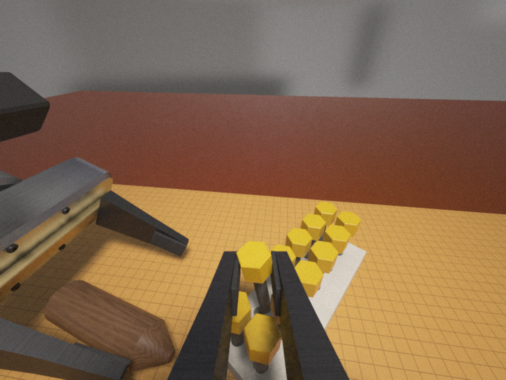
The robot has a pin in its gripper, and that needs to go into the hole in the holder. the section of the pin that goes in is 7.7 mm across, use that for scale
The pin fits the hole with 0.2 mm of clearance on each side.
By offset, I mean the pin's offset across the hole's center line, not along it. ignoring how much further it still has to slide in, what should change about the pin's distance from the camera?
make it farther
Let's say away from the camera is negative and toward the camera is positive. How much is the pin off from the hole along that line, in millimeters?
+1.8 mm
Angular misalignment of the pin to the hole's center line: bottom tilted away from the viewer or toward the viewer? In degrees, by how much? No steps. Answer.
3.0° away
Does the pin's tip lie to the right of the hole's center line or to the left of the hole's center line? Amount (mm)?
4.1 mm right
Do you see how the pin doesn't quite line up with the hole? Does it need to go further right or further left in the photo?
It needs to go further left.
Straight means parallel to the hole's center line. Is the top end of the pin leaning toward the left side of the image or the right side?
Left side
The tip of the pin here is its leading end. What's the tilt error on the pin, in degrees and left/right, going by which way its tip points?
8.1° right
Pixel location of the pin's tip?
[265, 307]
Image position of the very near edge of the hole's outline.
[259, 318]
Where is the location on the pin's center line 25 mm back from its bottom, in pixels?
[261, 287]
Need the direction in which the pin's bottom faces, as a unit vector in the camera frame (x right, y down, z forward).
[0.14, 0.80, 0.58]
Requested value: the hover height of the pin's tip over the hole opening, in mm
10.3
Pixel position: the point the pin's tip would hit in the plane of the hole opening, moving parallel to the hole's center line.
[265, 315]
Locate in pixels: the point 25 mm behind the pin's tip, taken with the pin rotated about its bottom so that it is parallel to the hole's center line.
[267, 285]
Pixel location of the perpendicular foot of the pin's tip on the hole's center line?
[259, 304]
